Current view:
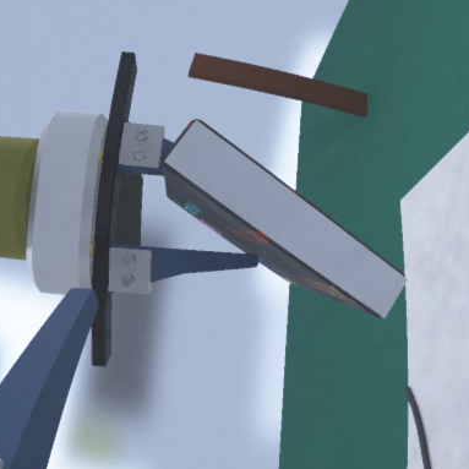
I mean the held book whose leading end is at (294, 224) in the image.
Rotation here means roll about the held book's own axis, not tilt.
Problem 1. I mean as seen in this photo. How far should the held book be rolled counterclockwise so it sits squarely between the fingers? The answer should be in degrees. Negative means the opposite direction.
31

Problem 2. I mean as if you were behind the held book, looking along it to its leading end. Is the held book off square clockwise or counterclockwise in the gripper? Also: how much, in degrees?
31° counterclockwise

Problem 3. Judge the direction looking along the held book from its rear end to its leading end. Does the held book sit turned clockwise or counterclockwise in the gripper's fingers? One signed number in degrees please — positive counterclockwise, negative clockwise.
31
